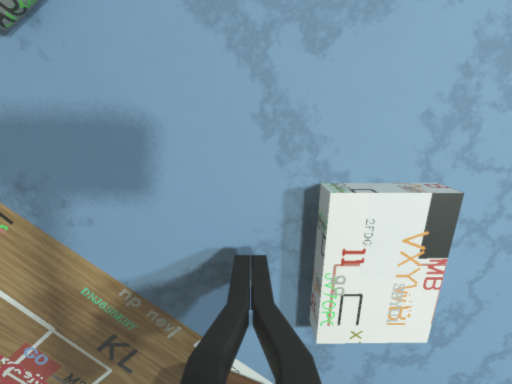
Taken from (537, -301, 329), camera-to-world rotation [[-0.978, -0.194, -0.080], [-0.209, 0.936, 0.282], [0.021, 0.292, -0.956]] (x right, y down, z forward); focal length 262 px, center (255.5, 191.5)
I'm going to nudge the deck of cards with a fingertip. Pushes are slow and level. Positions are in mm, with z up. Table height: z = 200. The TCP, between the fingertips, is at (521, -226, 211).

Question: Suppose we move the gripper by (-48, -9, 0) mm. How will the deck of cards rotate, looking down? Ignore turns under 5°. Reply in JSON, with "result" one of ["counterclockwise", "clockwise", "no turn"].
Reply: {"result": "no turn"}

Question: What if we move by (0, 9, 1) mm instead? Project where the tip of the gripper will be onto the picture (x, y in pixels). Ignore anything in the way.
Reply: (246, 283)
